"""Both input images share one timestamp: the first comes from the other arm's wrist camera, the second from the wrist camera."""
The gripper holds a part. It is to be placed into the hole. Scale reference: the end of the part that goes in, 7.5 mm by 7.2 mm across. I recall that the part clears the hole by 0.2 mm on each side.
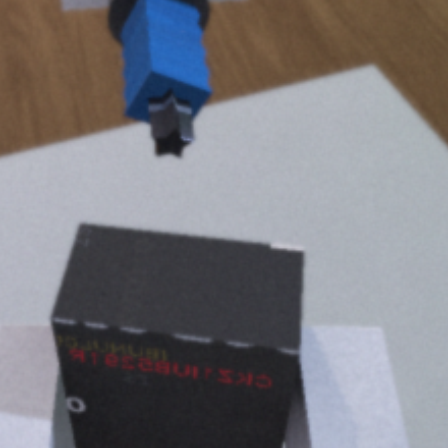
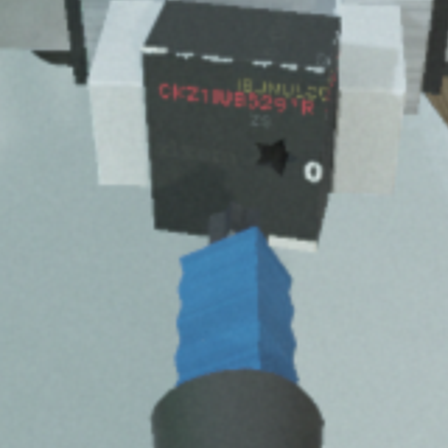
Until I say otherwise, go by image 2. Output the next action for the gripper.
Swing the part's rear end 12° left and 3° to the far side, pivoting on its leading end. Roll it 28° clockwise, as seen from its rear end. Shift the part 3 mm right and 9 mm to the far side. Then push it straight in.
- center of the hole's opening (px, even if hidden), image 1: (141, 308)
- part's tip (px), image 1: (172, 145)
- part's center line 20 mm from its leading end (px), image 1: (164, 73)
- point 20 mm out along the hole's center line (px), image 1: (161, 213)
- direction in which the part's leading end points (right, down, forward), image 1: [0.02, 0.69, -0.72]
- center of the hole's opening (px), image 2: (274, 156)
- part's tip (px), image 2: (236, 218)
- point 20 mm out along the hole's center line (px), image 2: (251, 232)
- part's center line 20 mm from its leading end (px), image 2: (236, 315)
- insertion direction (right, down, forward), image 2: [0.24, -0.68, 0.70]
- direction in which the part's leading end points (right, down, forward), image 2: [0.02, -0.69, 0.72]
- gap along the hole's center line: 27 mm
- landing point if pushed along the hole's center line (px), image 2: (271, 111)
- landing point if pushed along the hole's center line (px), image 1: (144, 271)
